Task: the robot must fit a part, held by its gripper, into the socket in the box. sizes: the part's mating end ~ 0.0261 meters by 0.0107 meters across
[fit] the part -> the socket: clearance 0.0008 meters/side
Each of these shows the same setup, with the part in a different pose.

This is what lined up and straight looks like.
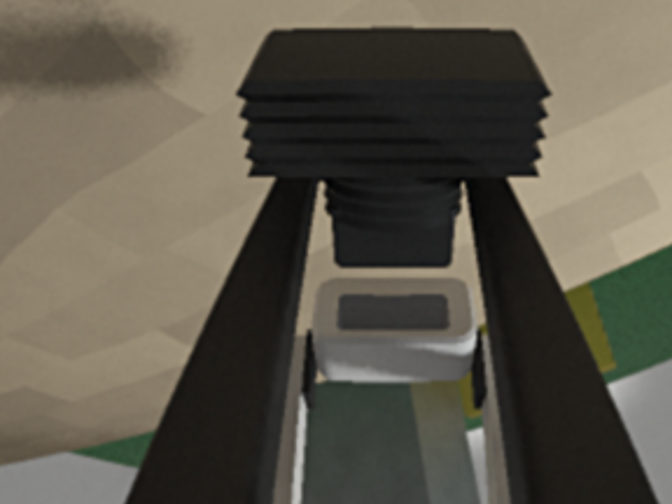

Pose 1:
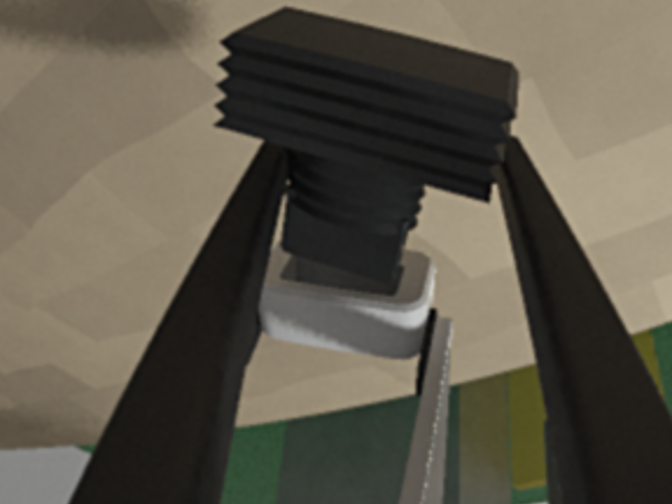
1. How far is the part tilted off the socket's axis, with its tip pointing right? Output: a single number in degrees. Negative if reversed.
-10
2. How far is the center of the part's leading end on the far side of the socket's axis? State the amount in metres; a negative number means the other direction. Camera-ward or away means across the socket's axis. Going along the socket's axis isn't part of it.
-0.002
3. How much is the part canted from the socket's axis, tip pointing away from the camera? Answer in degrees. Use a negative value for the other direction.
1
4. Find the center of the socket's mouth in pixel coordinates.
(342, 272)

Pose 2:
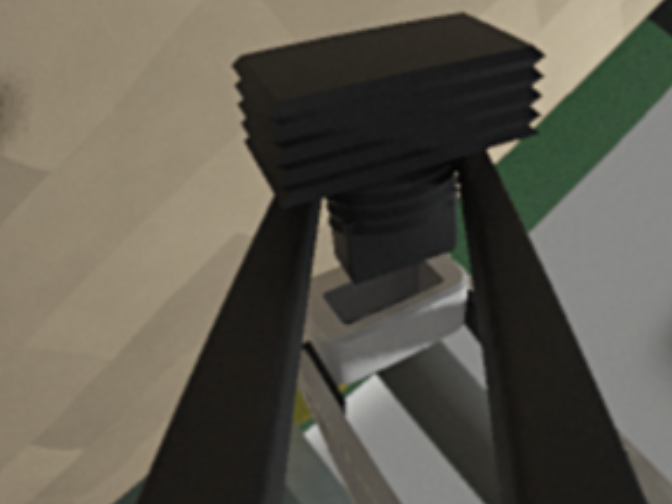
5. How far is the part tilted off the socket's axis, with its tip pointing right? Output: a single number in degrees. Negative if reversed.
2
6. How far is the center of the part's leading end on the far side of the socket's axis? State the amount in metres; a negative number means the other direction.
0.000
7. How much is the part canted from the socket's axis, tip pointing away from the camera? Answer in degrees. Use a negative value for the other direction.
-2
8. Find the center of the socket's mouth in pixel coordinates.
(383, 288)

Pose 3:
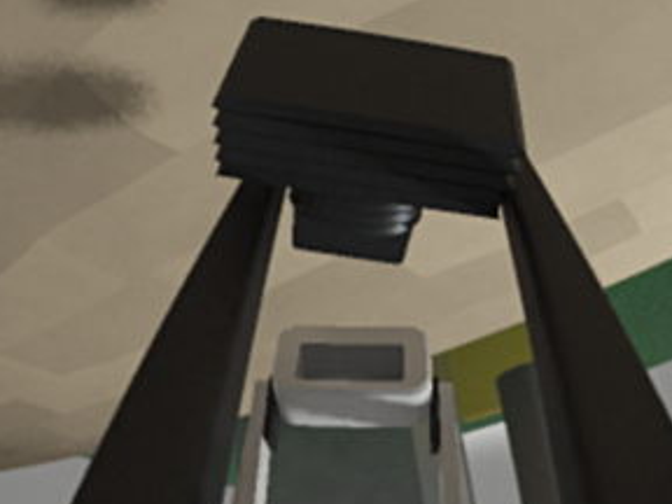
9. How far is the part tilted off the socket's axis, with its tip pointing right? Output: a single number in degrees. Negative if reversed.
-8
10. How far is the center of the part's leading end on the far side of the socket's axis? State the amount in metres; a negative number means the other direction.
0.011
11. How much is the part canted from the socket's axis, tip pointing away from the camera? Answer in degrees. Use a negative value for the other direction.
13
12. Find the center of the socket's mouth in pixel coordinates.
(350, 361)

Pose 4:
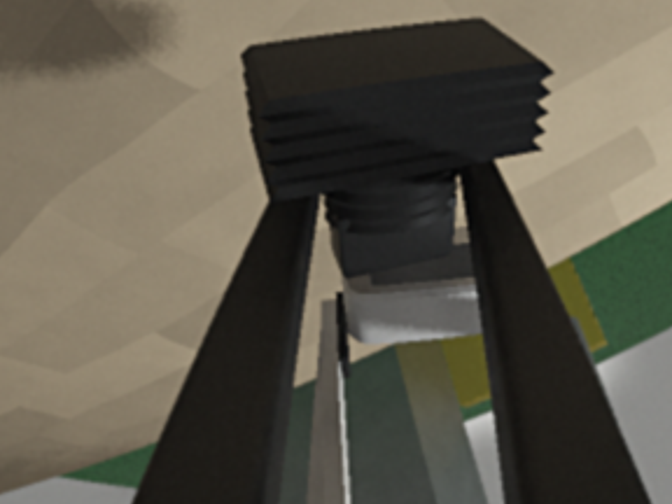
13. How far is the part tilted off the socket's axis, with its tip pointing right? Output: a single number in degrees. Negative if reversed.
-2
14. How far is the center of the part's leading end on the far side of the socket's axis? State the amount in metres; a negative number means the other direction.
-0.002
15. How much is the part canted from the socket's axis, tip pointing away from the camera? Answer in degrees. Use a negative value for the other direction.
0
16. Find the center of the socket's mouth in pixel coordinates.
(427, 263)

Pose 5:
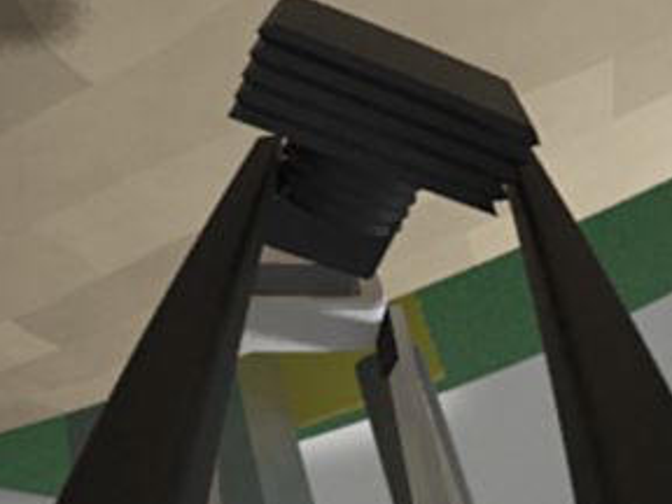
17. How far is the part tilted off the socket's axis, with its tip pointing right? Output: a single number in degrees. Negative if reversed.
-12
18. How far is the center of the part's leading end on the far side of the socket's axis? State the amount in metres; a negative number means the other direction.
-0.007
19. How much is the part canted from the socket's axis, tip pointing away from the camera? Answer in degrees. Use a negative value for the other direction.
-3
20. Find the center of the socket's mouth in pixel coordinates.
(304, 279)

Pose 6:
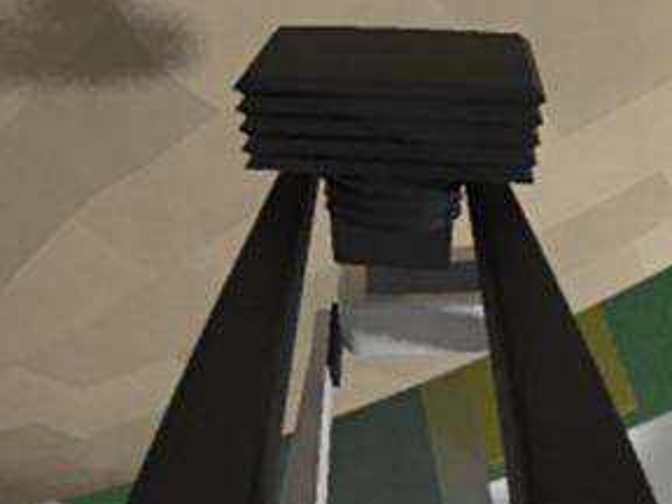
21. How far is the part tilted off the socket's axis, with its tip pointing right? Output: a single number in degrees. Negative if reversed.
-2
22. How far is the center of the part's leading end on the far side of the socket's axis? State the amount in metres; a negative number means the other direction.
-0.001
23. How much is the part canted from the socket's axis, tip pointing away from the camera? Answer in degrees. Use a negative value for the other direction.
5
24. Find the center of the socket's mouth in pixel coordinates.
(422, 277)

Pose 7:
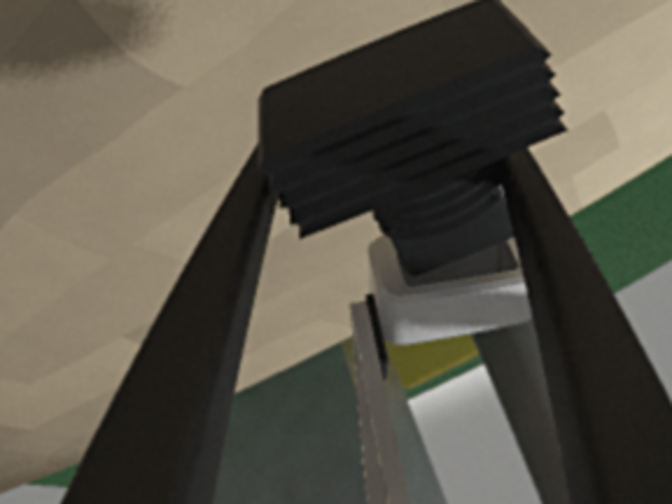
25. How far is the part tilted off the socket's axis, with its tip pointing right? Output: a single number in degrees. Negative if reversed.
19
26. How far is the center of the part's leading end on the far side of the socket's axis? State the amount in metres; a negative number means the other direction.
0.001
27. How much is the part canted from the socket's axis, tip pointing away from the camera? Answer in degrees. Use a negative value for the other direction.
8
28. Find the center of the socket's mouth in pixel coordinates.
(457, 260)
